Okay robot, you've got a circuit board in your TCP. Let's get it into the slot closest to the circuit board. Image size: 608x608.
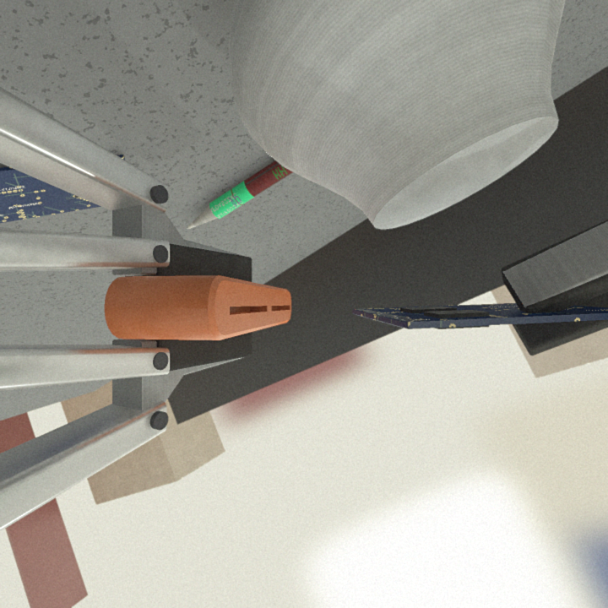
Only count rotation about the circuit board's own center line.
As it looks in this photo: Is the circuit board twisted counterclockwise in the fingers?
No
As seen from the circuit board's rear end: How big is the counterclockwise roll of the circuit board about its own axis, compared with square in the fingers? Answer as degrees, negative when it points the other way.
32
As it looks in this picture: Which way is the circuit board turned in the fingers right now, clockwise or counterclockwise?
Clockwise
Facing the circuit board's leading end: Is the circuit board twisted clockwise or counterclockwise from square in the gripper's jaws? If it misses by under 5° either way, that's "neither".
Clockwise
